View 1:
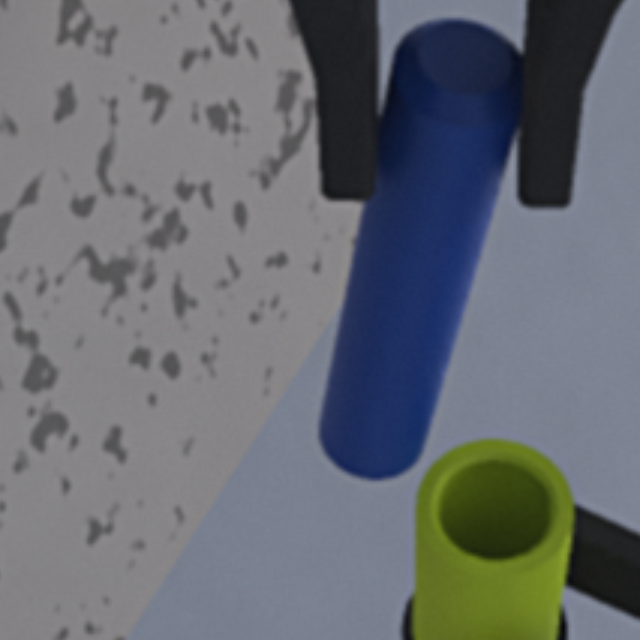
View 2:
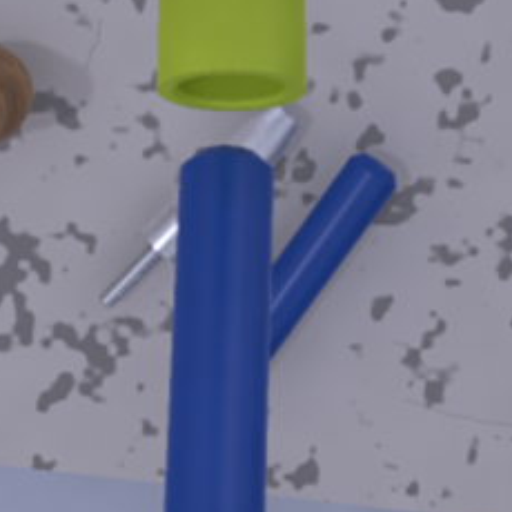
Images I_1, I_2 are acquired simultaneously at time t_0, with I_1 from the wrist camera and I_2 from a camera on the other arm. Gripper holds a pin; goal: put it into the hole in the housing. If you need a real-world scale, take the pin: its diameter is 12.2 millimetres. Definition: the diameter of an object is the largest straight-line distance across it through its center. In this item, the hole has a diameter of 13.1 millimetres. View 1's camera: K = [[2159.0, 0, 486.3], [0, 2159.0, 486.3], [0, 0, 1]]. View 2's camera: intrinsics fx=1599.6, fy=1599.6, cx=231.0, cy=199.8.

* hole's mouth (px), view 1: (494, 506)
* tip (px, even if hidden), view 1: (370, 441)
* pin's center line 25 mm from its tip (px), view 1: (400, 320)
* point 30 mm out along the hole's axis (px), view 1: (506, 361)
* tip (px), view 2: (227, 156)
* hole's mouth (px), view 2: (231, 91)
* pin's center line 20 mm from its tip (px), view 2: (222, 305)
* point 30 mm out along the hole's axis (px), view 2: (231, 338)
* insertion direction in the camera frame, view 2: [0.00, -0.98, 0.21]
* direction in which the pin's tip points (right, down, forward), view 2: [0.03, -0.94, 0.34]
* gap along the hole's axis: 4.3 mm
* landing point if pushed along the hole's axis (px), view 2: (227, 124)
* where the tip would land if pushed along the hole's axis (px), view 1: (370, 461)

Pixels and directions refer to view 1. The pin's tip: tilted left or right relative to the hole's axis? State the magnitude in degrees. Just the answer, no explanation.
8 degrees left

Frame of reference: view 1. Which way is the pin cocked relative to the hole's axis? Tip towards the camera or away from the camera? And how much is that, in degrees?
1 degree away

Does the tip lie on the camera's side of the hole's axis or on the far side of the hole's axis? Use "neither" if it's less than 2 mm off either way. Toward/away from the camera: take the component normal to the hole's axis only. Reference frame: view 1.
far side

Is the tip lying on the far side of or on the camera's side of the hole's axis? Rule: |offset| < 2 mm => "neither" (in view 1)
far side

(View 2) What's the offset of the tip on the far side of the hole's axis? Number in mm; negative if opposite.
15.3
